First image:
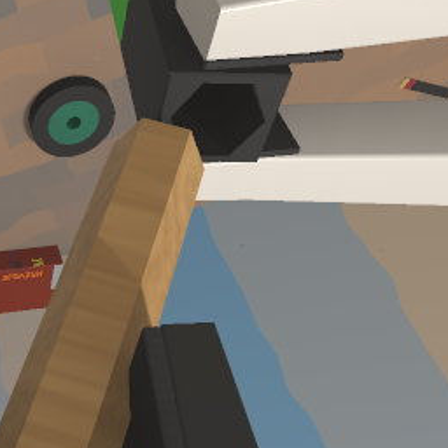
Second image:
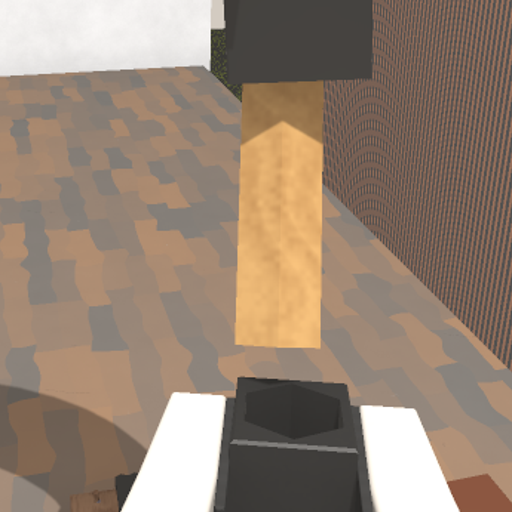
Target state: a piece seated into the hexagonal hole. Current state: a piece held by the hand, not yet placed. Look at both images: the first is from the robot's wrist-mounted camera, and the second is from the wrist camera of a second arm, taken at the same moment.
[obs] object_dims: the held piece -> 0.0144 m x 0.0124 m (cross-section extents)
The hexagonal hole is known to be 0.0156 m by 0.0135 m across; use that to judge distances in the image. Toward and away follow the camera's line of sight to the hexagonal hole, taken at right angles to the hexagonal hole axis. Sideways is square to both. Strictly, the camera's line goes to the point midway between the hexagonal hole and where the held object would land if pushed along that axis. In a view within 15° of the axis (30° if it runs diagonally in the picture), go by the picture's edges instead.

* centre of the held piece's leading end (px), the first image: [158, 156]
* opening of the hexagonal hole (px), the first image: [216, 121]
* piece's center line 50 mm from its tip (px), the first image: [62, 430]
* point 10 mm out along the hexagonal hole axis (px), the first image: [230, 165]
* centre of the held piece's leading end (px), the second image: [276, 345]
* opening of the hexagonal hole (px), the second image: [293, 409]
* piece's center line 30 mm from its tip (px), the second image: [280, 150]
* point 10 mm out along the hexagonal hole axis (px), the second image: [296, 343]
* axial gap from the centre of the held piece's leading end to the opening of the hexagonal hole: 5.2 mm
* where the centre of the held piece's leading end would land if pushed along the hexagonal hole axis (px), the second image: [275, 377]
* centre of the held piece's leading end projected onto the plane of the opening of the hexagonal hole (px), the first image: [152, 134]

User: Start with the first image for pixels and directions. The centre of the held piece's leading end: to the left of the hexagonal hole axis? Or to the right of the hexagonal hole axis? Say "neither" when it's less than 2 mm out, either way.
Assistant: left

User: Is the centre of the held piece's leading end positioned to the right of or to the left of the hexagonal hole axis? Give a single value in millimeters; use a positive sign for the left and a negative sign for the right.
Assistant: 9.6

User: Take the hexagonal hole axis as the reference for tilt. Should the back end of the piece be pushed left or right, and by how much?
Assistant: Right, 21°

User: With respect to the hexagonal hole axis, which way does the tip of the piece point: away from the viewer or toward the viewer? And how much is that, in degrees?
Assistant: away, 9°

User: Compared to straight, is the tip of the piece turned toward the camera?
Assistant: No

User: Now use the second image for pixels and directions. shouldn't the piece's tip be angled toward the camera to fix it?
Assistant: no

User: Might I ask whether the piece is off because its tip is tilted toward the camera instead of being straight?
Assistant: Yes

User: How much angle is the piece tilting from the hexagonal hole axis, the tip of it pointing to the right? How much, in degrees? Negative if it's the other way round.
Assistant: 2
